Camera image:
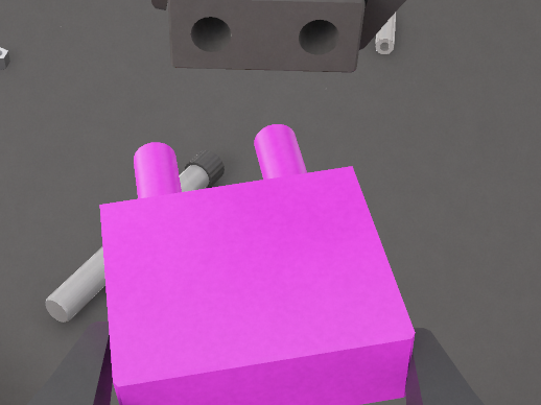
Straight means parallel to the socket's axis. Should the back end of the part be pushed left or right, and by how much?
Left, 11°
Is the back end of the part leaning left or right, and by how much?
Right, 11°
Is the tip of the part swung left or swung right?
It's swung left.
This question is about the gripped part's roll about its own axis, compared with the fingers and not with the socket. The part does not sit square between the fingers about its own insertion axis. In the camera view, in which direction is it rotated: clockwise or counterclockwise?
Counterclockwise
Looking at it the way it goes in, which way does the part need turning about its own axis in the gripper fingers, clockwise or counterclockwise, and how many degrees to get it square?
3° clockwise
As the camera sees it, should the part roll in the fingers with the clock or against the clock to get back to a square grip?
with the clock
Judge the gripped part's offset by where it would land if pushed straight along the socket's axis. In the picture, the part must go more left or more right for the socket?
More right
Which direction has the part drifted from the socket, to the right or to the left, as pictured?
It has drifted to the left.
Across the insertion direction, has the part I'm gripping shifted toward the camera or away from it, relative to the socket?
It has shifted away from the camera.
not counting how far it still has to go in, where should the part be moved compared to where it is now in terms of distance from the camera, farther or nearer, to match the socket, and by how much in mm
nearer, 2.6 mm
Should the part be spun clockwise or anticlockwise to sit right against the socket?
clockwise
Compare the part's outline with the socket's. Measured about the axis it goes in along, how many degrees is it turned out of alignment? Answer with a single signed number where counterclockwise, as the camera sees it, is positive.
+4 degrees
